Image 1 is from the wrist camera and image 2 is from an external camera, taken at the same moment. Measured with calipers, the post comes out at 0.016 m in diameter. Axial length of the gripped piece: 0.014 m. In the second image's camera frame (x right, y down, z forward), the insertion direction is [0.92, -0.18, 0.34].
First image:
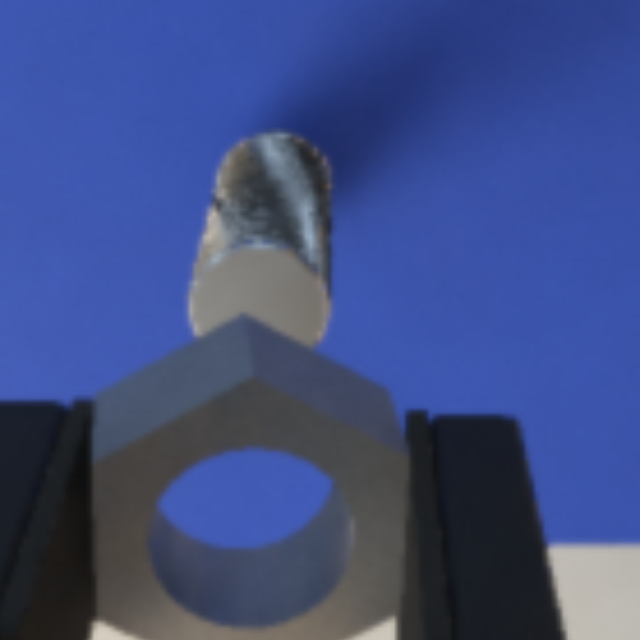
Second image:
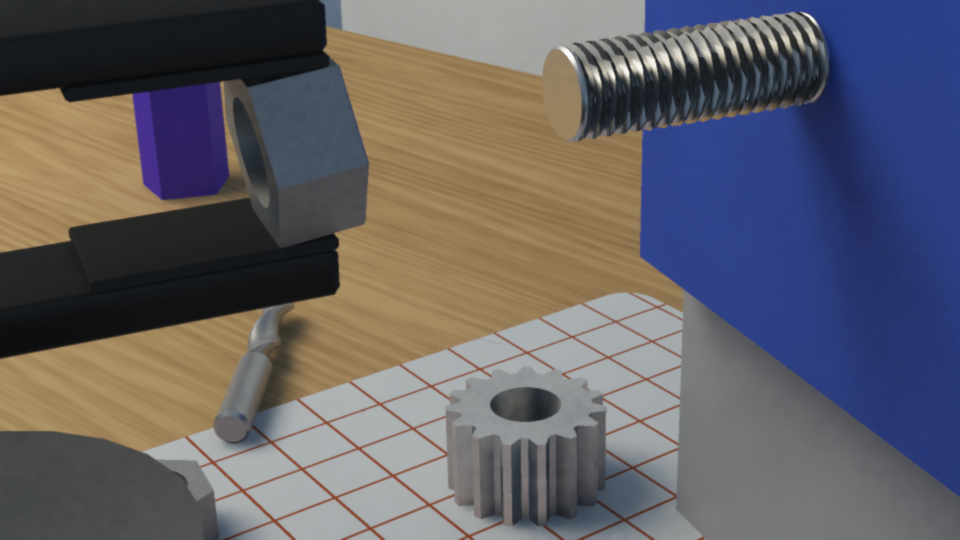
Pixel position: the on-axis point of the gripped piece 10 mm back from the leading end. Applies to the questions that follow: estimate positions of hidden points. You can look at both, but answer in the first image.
(248, 520)

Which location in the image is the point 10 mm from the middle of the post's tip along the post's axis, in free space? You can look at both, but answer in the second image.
(503, 103)

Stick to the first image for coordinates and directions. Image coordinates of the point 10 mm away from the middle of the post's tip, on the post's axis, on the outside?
(254, 345)

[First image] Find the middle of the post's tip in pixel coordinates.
(258, 310)

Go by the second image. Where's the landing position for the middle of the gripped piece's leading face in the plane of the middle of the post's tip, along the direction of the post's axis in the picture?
(560, 95)

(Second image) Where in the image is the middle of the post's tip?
(561, 94)

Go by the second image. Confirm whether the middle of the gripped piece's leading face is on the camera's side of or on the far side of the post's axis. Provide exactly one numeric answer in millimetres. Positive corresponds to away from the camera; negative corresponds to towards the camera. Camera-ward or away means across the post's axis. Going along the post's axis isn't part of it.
0.3

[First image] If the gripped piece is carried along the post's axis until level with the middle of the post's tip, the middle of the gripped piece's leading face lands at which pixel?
(261, 311)

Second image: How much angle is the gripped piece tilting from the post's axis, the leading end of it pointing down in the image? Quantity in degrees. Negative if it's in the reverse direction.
-6.0

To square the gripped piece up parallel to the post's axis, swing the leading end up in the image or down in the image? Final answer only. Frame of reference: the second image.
down

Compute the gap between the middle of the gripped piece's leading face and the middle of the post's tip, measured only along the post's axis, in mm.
37.1 mm

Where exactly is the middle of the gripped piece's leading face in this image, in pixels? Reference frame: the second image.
(337, 129)

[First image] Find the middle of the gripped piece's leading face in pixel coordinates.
(241, 466)

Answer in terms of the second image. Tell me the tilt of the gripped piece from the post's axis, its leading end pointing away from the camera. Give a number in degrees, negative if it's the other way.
-2.5

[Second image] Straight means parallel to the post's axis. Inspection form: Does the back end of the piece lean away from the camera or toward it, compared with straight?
The back end leans 2.5° away from the camera.

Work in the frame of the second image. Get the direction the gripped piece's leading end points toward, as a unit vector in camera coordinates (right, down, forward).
[0.92, -0.28, 0.29]
